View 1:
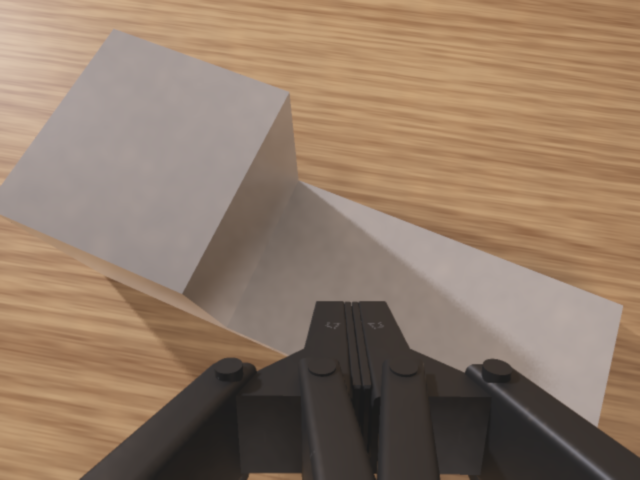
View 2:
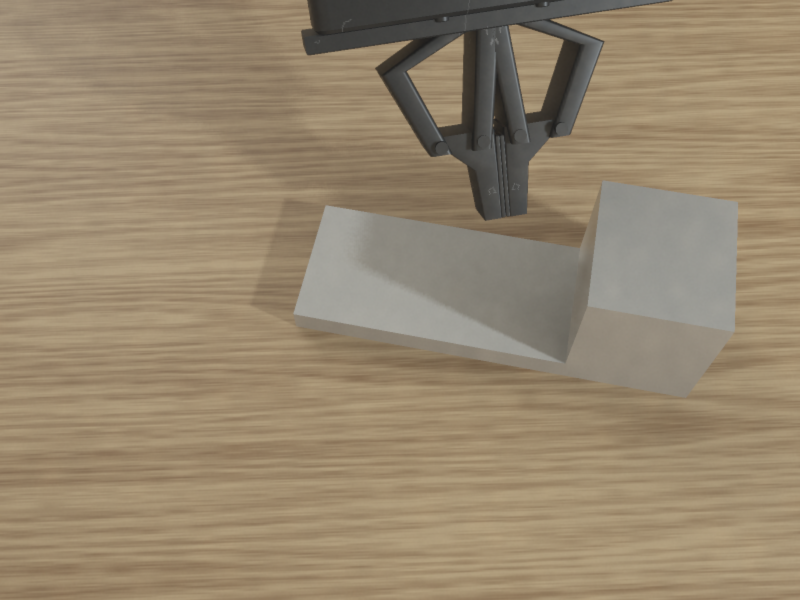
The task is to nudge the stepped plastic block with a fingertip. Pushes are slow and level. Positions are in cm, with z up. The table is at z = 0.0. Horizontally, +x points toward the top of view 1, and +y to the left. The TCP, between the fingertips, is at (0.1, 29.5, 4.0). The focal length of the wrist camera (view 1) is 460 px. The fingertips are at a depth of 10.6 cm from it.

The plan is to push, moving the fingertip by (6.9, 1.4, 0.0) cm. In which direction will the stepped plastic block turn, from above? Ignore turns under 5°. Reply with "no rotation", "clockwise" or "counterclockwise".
no rotation

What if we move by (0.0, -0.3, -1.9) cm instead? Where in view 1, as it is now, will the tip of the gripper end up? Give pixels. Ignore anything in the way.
(355, 341)

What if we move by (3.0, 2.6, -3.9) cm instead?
(261, 258)

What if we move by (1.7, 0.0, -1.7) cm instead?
(346, 277)

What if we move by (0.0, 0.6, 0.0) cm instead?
(324, 331)

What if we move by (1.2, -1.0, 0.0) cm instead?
(392, 280)
